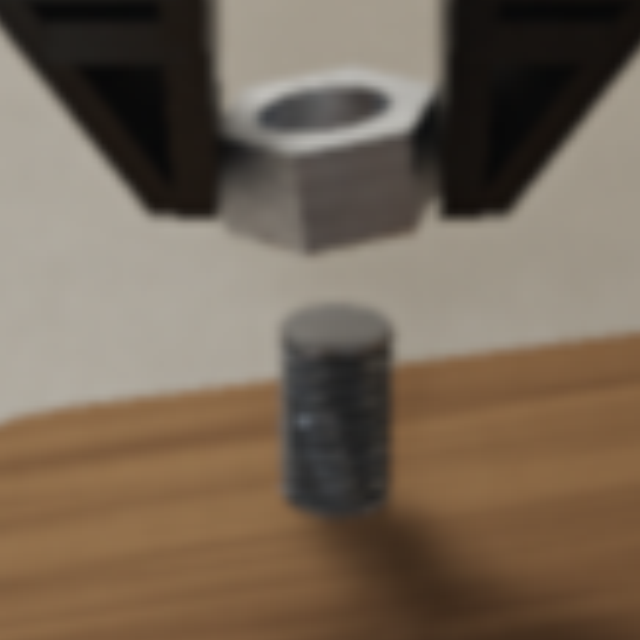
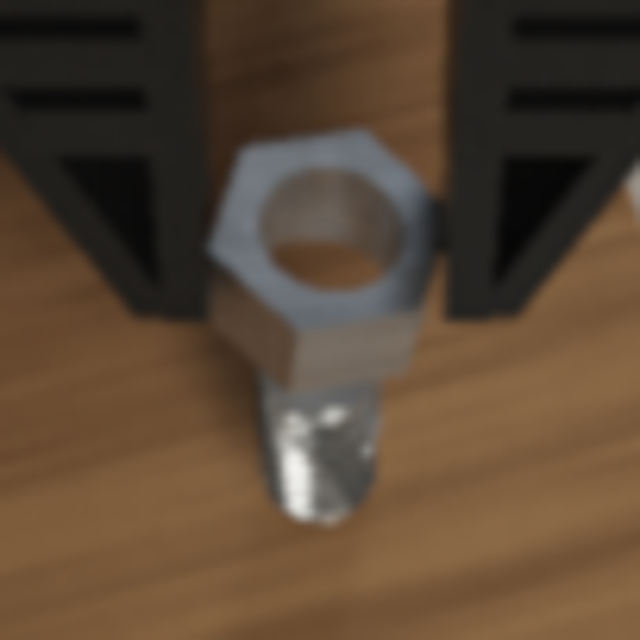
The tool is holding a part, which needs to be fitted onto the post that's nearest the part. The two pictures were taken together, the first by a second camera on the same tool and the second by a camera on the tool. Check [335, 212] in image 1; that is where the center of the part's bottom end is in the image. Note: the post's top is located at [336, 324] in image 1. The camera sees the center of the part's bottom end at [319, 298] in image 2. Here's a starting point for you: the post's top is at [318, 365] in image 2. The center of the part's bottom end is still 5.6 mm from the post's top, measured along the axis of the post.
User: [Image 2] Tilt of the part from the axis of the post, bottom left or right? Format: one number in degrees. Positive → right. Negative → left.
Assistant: -6.2

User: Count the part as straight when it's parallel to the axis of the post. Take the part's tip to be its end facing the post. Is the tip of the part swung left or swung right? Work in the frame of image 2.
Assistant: It's swung left.
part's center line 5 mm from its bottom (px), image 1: [324, 111]
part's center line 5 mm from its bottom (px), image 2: [331, 230]
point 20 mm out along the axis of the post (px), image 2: [316, 85]
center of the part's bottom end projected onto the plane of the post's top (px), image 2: [319, 369]
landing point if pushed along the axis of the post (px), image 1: [335, 323]

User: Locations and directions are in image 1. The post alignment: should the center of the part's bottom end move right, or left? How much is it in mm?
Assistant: 0 mm
